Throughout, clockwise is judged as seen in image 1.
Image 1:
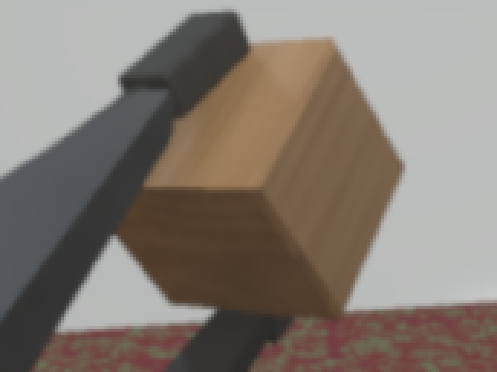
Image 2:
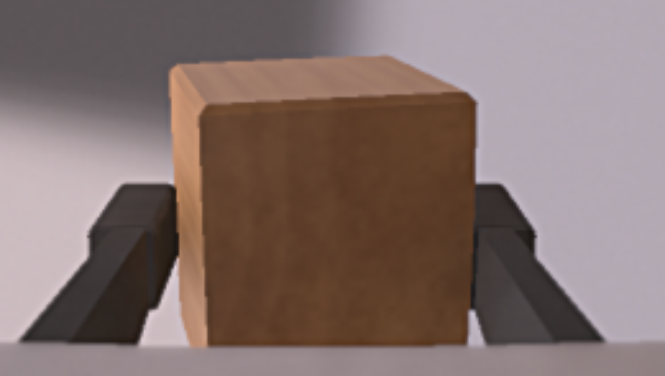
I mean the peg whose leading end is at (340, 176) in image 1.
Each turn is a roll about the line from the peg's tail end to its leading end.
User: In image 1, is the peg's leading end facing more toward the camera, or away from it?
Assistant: Toward

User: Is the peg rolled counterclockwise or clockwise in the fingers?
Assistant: Counterclockwise

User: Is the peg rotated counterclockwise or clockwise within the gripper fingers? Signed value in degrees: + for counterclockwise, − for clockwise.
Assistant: 13.2
